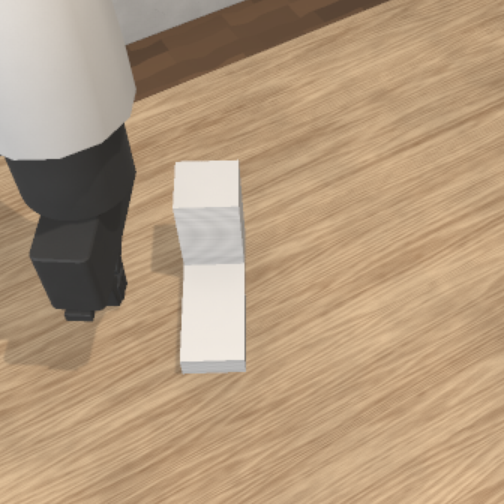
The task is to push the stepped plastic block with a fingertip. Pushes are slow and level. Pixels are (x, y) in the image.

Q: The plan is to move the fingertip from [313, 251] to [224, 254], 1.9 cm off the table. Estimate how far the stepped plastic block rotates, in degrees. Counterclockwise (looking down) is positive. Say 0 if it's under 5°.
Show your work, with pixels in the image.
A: In the image, it goes mostly left.
The center of mass is at [212, 248]. Projected to the push's height, it's at [213, 254].
The push's line passes through the center of mass.
Pushing left, through the center of mass, slides it with almost no turn.
Answer: 0
